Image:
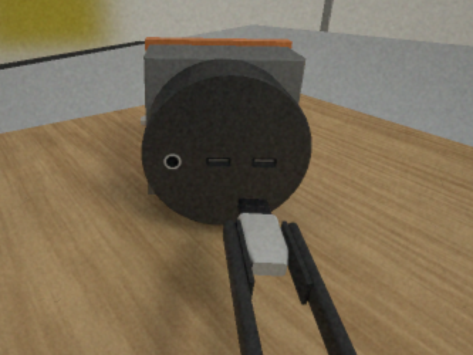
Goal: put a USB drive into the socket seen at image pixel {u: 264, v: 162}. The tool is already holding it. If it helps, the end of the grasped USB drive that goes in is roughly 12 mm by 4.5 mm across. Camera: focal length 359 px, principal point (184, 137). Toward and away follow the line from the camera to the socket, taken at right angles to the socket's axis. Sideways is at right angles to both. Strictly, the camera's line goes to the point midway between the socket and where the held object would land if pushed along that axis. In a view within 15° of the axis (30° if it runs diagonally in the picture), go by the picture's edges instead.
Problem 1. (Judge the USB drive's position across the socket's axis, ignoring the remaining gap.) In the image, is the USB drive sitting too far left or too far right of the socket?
Left
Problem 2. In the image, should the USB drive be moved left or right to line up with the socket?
Right
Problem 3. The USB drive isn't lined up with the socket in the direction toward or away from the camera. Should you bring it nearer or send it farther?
Farther
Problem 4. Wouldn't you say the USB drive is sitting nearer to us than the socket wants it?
Yes
